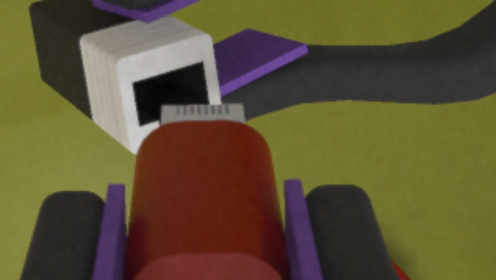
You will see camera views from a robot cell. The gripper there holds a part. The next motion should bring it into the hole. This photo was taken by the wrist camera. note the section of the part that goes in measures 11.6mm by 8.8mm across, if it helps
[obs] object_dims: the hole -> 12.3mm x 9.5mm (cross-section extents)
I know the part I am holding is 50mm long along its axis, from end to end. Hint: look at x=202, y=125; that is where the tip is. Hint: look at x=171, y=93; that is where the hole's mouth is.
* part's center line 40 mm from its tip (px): x=206, y=265
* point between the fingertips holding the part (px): x=206, y=249
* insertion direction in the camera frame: [-0.43, -0.12, 0.89]
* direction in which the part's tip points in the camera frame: [0.00, -0.19, 0.98]
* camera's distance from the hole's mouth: 17.9 cm
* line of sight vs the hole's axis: 30°
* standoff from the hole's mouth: 13 mm
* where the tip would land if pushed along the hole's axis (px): x=166, y=101
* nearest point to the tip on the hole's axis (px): x=208, y=117
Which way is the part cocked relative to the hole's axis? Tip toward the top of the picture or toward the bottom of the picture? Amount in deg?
up, 4°
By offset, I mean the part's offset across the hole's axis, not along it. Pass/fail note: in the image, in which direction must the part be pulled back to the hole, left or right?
Right
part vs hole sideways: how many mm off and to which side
1 mm, left
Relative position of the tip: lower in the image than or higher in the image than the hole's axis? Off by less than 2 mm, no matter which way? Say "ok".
ok
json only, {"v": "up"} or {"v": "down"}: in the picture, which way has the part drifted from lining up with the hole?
{"v": "down"}
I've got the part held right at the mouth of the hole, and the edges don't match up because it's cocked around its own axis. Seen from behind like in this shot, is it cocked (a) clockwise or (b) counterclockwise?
a
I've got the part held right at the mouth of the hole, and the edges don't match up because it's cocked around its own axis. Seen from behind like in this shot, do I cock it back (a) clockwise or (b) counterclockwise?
b
